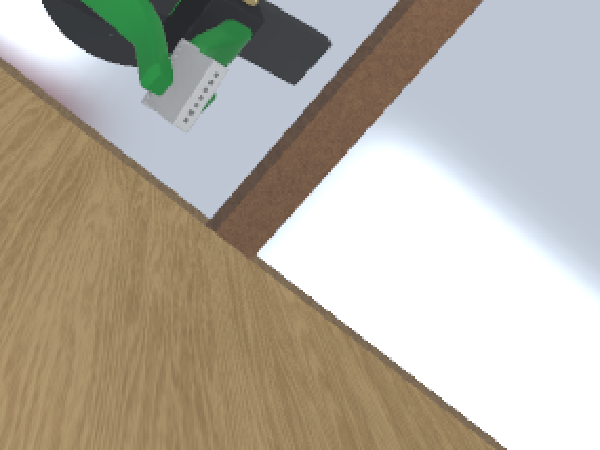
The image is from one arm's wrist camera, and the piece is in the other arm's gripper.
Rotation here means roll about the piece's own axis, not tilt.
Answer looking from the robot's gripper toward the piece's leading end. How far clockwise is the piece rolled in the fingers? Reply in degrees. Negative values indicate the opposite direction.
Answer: -5.5
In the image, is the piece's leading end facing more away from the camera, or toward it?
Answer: Toward
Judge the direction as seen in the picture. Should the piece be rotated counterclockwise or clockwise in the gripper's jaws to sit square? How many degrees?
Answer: 5.5 degrees counterclockwise
